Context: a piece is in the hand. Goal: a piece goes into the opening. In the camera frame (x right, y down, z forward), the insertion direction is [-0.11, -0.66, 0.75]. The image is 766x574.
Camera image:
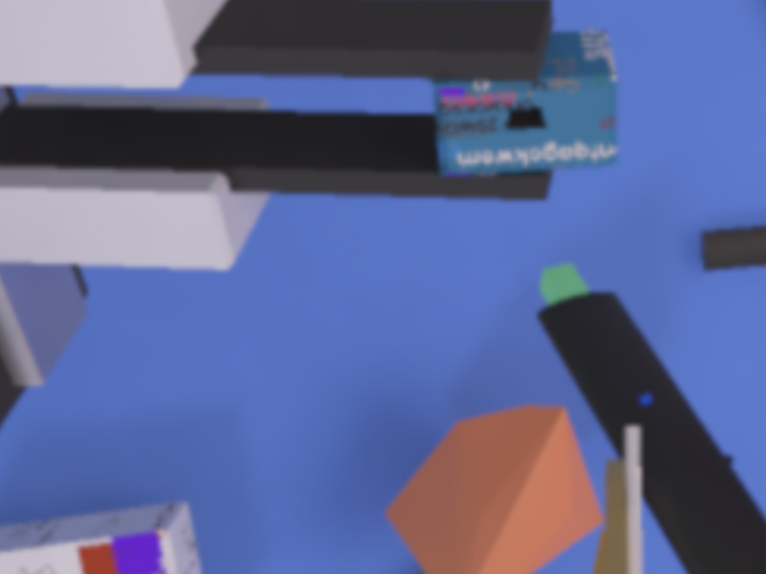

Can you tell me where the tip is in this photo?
(557, 274)

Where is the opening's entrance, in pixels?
(525, 118)

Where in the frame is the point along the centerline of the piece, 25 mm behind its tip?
(628, 387)

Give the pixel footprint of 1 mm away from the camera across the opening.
5.9

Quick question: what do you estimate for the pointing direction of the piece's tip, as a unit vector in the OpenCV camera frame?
[-0.38, -0.61, 0.70]

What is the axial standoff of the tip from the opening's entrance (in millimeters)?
30

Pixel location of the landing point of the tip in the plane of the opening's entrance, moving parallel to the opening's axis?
(541, 158)

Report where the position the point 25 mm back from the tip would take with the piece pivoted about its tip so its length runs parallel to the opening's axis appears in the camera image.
(573, 397)

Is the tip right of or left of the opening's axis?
Right

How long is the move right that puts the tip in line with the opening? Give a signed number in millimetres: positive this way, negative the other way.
-2

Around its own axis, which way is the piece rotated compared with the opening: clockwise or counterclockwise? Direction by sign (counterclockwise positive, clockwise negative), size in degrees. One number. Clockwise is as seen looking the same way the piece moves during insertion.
0.0

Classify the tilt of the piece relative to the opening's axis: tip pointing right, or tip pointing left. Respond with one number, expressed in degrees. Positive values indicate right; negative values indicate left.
-15.9

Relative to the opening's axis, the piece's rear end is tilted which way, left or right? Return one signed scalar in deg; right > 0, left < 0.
15.9

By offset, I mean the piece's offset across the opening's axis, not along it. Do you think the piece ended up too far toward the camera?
No

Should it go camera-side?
Yes.
